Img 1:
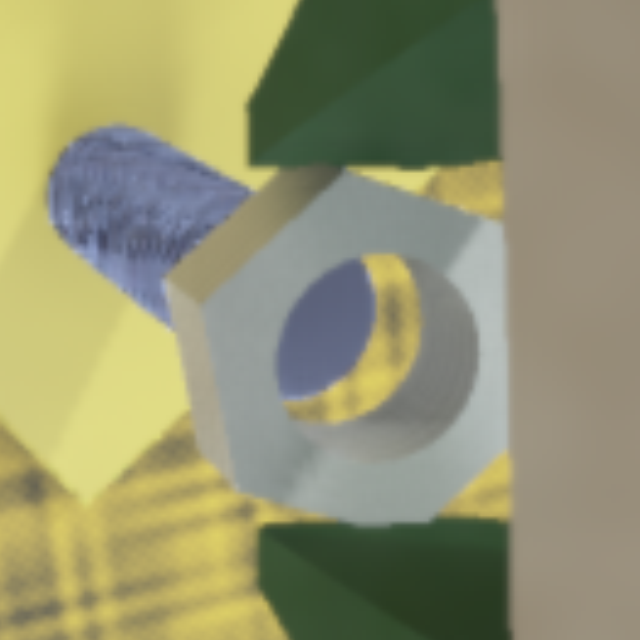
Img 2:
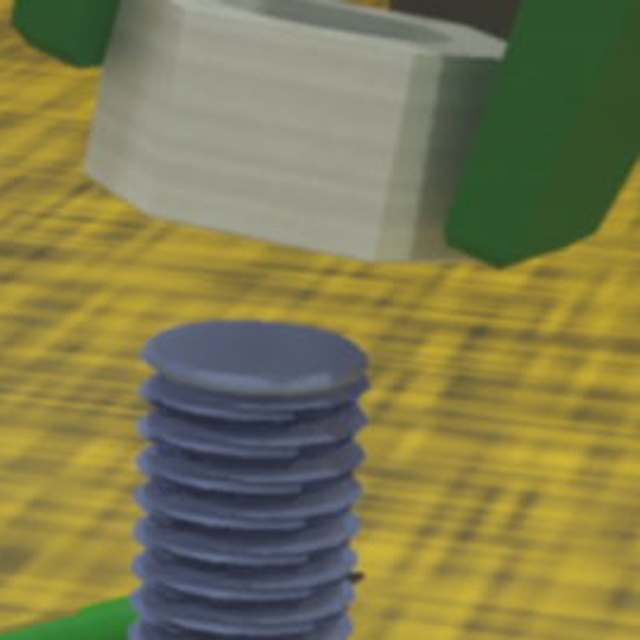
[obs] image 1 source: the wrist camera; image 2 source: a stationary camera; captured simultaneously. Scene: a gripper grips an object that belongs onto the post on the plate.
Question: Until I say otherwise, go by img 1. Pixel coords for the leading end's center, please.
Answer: (328, 326)
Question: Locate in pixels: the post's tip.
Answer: (298, 317)
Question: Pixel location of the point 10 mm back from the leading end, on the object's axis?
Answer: (365, 350)
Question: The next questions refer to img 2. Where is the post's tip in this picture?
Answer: (256, 347)
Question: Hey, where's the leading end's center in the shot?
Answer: (293, 218)
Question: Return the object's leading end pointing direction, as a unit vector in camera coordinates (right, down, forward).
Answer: [-0.17, 0.95, 0.27]
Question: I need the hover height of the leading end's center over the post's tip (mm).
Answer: 9
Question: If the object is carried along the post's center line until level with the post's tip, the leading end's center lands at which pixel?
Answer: (286, 347)
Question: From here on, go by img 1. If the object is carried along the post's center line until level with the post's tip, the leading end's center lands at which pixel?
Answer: (287, 299)
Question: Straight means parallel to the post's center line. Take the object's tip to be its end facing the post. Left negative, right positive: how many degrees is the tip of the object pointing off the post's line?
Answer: 7°
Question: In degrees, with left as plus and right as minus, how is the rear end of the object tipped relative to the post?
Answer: +7°
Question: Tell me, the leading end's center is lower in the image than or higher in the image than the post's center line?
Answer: Higher
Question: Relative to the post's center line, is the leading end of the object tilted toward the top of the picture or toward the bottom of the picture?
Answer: Down
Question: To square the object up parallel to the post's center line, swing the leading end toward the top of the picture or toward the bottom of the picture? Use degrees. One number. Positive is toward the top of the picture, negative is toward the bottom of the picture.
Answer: 5
